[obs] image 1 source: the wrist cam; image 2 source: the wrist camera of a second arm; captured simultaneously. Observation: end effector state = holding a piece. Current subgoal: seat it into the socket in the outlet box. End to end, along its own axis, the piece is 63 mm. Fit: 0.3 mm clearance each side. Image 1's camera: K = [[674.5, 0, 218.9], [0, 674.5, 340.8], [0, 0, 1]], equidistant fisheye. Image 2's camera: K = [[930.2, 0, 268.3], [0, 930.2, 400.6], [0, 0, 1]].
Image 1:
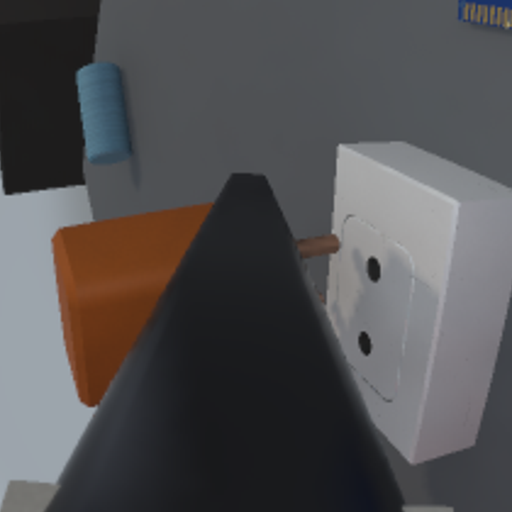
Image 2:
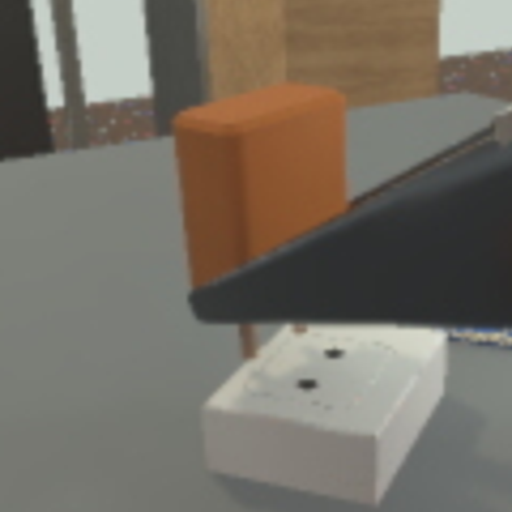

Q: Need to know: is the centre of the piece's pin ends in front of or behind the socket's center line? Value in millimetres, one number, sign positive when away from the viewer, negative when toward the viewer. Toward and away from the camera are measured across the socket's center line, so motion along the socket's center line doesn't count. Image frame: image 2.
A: 8.6

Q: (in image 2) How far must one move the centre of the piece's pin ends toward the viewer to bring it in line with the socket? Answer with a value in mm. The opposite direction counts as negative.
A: 8.6

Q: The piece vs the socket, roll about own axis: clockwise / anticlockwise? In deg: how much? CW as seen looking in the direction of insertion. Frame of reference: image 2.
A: Clockwise, 21°

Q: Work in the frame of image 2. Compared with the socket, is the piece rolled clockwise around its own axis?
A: Yes

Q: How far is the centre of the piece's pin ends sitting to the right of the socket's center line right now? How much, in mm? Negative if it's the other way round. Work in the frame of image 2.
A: -11.8

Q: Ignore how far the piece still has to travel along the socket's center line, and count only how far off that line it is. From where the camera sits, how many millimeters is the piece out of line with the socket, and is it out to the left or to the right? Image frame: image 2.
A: 11.8 mm, to the left

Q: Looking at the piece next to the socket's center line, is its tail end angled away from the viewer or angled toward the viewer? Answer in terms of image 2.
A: Toward

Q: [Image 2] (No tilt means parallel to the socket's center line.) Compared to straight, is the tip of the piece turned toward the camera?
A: No

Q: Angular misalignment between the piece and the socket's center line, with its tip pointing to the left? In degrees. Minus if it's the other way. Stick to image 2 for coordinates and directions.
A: -1
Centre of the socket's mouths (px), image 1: (369, 307)
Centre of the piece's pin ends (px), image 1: (328, 272)
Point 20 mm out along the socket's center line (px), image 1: (290, 321)
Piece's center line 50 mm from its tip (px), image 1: (124, 312)
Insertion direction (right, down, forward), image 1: [0.94, -0.17, 0.30]
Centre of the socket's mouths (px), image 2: (321, 368)
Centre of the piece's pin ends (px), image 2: (275, 344)
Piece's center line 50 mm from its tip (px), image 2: (263, 158)
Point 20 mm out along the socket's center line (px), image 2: (319, 296)
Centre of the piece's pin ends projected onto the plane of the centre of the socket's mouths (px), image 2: (276, 355)
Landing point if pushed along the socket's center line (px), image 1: (340, 270)
